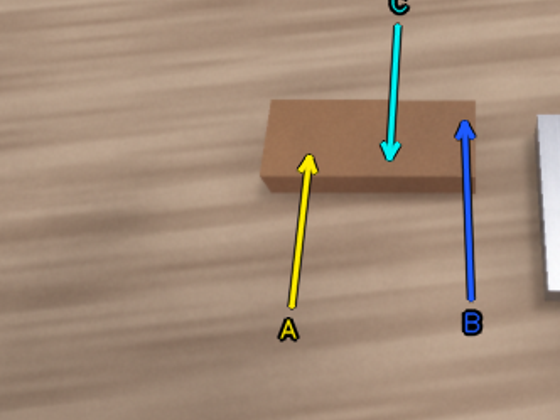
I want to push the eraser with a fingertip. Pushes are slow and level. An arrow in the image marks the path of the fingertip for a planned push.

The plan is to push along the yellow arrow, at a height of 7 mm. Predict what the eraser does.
It slides, and turns clockwise by about 15° (seen from above).
